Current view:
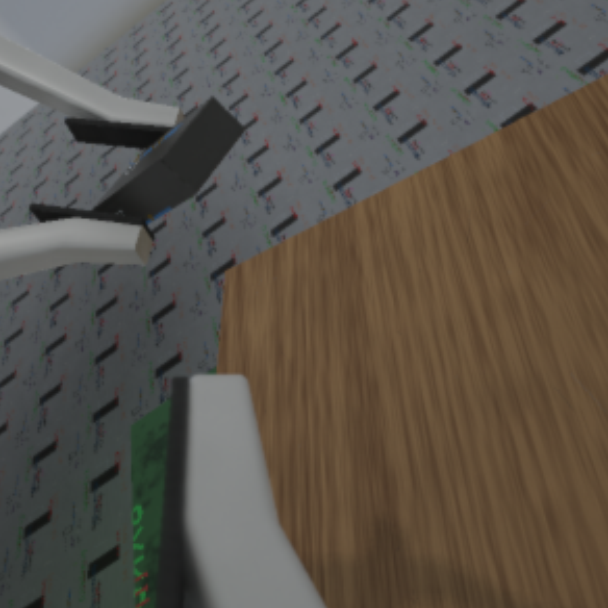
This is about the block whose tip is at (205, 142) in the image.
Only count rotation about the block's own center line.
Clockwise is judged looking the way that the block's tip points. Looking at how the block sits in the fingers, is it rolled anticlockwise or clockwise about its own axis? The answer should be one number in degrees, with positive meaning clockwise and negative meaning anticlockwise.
-19.8
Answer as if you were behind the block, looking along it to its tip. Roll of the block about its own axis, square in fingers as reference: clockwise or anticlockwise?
anticlockwise
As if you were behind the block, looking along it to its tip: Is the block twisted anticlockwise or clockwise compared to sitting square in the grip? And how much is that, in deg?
anticlockwise, 19.8°
